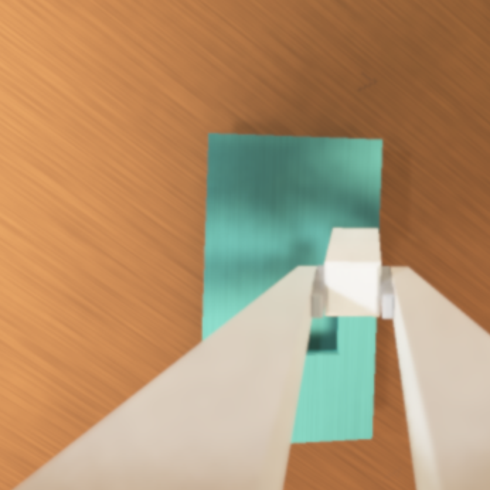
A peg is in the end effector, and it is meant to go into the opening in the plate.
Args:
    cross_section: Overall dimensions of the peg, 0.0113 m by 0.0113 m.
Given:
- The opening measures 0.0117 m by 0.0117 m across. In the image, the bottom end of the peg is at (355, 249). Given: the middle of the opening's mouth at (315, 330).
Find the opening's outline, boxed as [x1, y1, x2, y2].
[292, 307, 339, 353]

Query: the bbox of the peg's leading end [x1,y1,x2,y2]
[336, 230, 374, 268]

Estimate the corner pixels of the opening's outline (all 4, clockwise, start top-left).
(293, 308), (339, 307), (337, 352), (292, 353)

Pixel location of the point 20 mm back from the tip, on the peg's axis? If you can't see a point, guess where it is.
(353, 273)

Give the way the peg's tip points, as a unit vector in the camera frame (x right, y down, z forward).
[0.00, -0.12, 0.99]

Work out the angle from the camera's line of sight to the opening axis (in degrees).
17

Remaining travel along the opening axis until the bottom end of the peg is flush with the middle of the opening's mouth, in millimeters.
2.9 mm

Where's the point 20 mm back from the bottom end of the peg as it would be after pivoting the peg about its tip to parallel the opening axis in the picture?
(370, 263)

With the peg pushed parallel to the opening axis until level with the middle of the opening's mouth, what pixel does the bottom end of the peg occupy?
(353, 247)

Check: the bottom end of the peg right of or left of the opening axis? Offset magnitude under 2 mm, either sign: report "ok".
Right

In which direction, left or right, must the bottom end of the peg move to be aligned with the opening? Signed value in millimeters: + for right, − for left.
-9.8

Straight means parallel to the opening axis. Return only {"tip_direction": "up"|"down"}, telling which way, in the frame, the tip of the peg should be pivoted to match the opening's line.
{"tip_direction": "down"}

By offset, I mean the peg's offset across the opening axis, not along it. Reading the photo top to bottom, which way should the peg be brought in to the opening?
Toward the bottom

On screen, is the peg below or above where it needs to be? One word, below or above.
above

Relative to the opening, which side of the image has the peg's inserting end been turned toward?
Right

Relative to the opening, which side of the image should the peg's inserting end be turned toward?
Left
